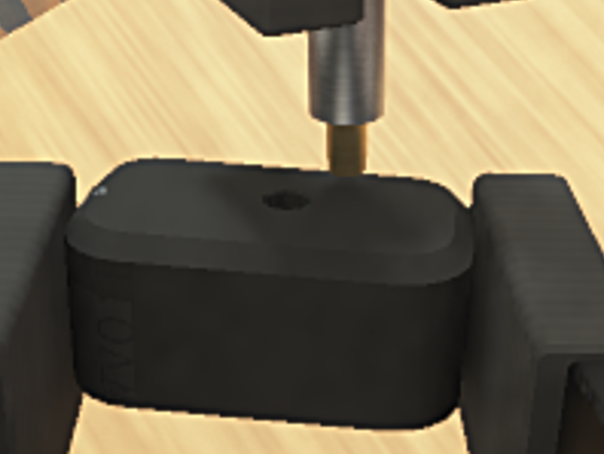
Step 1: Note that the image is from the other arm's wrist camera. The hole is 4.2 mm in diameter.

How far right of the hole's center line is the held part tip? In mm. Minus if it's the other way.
5.8
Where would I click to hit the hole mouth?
[286, 199]
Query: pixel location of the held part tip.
[347, 169]
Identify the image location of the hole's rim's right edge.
[308, 200]
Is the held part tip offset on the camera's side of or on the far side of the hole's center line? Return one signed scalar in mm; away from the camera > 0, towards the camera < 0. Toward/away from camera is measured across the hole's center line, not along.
3.9
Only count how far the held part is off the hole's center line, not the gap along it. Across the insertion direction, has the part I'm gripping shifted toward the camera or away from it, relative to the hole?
It has shifted away from the camera.
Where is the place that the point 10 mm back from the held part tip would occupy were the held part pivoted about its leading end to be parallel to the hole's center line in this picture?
[351, 71]
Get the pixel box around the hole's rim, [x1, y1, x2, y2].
[264, 190, 308, 208]
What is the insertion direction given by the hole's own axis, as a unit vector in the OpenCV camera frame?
[-0.05, 0.88, 0.48]
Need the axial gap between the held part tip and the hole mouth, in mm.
1.7 mm
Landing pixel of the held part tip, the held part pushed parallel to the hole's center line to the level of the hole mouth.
[346, 185]
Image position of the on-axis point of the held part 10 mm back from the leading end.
[346, 72]
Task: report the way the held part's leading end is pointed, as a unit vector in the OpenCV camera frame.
[0.00, 0.87, 0.50]
